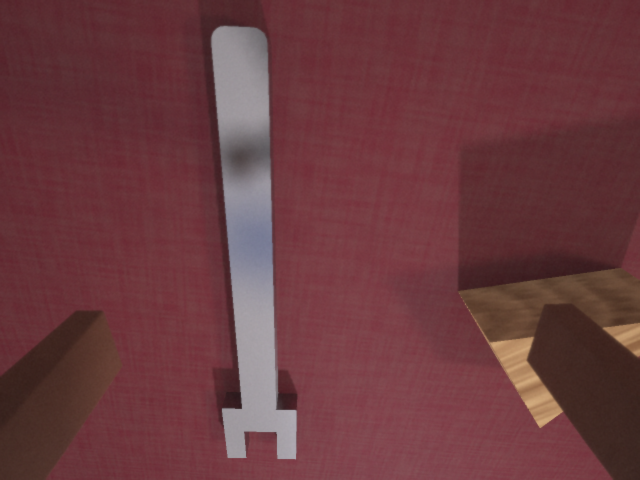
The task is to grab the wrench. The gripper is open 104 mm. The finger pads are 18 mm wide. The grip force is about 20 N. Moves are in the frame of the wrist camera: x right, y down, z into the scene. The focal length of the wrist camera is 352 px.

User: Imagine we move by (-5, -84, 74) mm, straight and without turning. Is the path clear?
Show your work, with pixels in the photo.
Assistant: Path of the gripper's tip: (323, 336) to (309, 107)
Height above the table: 96 mm to -7 mm
After 105 mm, a finger hits the table at (431, 92).
Answer: No.

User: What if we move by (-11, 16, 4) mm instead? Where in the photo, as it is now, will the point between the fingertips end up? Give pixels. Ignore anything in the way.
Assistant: (281, 393)

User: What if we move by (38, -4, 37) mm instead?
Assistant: (429, 296)

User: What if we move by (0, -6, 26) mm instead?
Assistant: (322, 296)

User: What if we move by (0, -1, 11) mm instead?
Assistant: (323, 320)
